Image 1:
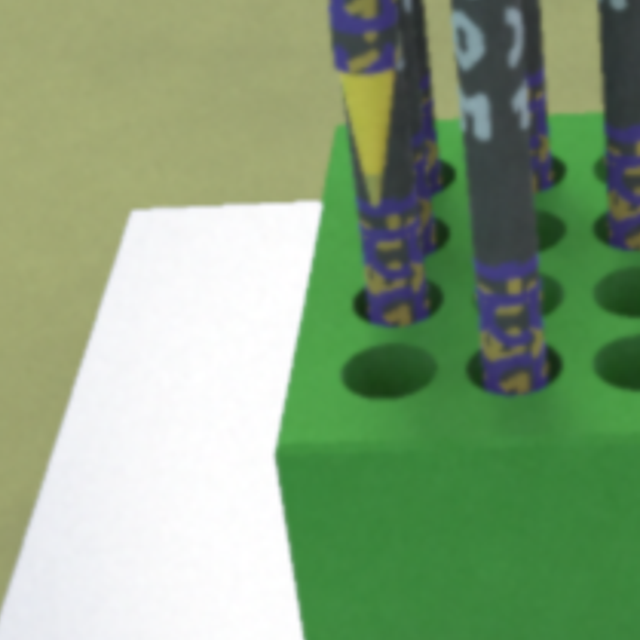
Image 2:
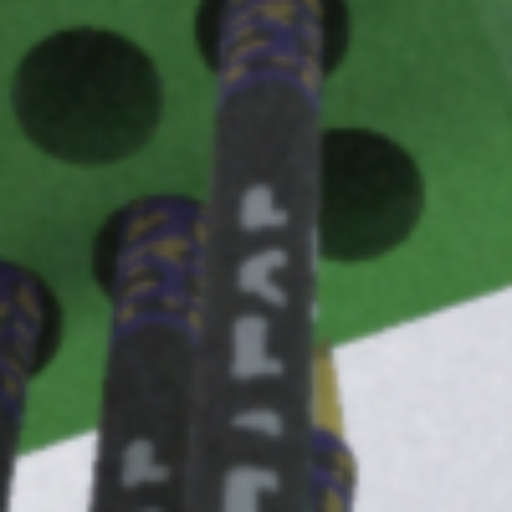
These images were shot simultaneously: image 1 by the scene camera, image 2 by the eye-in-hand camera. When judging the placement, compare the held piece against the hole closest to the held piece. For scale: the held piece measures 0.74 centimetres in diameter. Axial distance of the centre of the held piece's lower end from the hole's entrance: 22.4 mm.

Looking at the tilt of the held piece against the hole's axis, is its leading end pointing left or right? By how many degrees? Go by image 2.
Right, 5°

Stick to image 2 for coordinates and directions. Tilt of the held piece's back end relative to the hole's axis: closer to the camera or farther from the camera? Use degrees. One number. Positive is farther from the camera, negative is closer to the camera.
0
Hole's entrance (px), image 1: [388, 371]
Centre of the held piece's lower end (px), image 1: [375, 204]
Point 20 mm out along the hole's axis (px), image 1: [371, 228]
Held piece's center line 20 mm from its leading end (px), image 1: [364, 42]
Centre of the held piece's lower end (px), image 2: [326, 341]
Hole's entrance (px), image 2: [348, 195]
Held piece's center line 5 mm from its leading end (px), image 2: [320, 376]
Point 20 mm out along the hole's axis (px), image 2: [346, 324]
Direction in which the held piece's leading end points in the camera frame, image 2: [0.14, -0.50, 0.85]
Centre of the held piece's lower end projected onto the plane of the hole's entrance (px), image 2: [329, 195]
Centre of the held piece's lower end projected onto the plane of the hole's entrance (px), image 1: [394, 364]
